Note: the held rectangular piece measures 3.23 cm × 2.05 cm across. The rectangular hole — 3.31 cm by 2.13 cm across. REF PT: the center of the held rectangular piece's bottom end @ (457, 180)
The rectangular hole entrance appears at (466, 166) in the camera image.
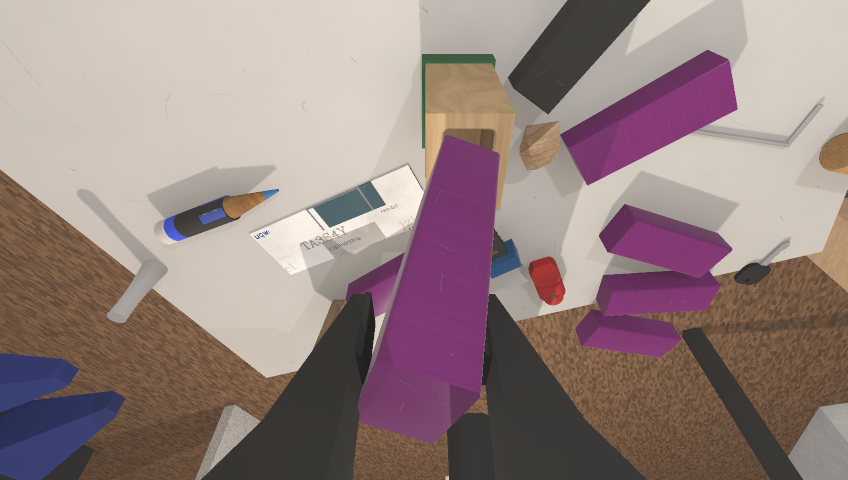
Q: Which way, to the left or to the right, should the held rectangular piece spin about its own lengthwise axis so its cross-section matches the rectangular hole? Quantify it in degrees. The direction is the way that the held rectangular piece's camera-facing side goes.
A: 16° left
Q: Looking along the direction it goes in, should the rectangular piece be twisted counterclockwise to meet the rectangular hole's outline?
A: Yes.
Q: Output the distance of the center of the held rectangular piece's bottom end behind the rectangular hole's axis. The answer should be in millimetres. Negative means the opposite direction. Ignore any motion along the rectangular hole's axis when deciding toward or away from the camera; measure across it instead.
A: -9.3
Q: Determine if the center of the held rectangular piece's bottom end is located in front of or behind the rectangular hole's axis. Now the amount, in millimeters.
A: 9.3 mm in front
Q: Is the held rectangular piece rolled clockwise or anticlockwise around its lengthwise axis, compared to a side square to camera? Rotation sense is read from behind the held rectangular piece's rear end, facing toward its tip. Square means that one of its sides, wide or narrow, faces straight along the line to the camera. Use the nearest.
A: Clockwise
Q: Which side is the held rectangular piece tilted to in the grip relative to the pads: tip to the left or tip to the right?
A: Right
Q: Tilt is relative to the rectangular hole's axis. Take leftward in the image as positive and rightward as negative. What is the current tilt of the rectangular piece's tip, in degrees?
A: -11°
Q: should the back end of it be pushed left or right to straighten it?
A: right
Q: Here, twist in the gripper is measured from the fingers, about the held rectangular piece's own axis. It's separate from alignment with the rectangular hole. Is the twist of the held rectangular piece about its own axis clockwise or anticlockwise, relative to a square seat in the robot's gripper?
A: Clockwise
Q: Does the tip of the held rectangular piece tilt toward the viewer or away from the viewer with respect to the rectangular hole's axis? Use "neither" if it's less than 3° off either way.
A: neither
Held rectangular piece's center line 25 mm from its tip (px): (448, 224)
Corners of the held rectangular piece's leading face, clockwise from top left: (444, 133), (501, 153), (468, 219), (420, 203)
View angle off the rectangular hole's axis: 30°
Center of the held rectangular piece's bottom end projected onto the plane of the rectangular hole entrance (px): (453, 149)
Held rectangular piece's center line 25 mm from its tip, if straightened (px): (463, 221)
